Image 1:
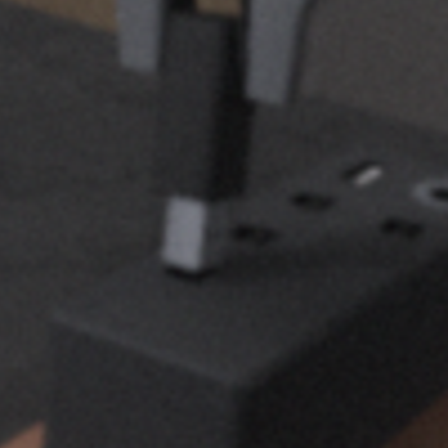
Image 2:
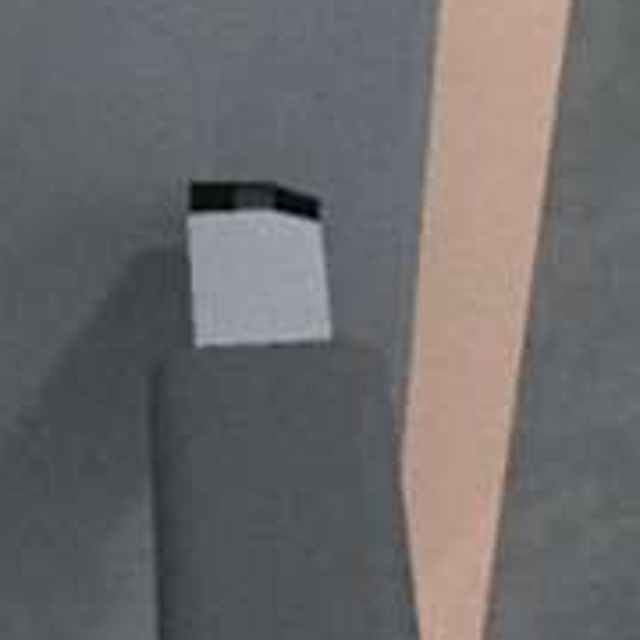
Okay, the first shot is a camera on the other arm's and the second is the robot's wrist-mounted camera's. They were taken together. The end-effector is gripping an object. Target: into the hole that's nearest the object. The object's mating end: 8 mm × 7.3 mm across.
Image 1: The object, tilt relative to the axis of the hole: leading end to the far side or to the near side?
near side
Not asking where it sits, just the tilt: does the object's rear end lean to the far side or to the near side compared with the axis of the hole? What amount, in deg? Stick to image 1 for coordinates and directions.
9 degrees to the far side
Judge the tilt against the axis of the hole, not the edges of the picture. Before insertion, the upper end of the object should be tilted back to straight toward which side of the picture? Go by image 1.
Left
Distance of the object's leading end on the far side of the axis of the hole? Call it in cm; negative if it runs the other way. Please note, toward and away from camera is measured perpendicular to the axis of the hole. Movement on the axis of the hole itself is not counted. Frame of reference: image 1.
0.00
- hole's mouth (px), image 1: (189, 271)
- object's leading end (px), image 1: (190, 262)
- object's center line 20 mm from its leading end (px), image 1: (203, 145)
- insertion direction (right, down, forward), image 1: [-0.05, 0.96, 0.26]
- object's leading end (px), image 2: (255, 260)
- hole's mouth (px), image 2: (255, 241)
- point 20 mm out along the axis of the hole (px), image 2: (256, 482)
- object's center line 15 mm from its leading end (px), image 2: (271, 467)
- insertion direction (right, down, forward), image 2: [0.00, -0.78, 0.62]
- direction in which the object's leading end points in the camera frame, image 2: [-0.06, -0.87, 0.50]
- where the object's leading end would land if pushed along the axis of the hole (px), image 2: (255, 242)
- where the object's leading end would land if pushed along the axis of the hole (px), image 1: (189, 271)
